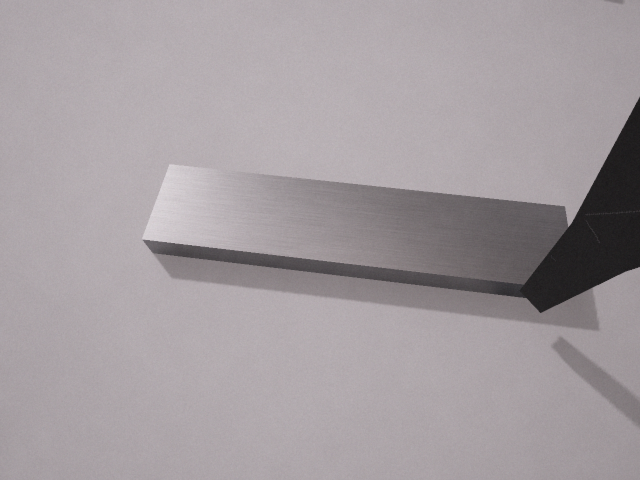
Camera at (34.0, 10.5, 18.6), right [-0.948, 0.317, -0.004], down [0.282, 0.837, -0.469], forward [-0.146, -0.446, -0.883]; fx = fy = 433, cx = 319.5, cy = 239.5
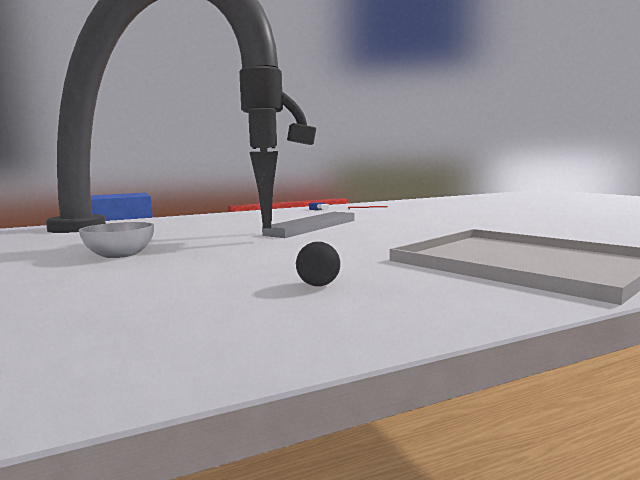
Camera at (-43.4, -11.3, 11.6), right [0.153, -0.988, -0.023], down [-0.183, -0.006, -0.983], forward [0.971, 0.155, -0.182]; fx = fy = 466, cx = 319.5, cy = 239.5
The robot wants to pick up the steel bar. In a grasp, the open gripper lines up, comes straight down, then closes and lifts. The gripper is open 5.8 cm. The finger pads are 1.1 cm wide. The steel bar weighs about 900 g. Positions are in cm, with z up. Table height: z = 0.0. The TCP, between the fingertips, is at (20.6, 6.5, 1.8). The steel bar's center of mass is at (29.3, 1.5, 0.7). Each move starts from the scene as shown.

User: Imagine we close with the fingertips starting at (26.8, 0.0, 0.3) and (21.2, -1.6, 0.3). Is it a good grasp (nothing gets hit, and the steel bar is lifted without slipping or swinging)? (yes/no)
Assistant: no

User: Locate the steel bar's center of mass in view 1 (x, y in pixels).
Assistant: (356, 230)

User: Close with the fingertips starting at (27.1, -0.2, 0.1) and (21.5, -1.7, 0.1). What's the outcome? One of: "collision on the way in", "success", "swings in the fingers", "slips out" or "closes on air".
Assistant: collision on the way in
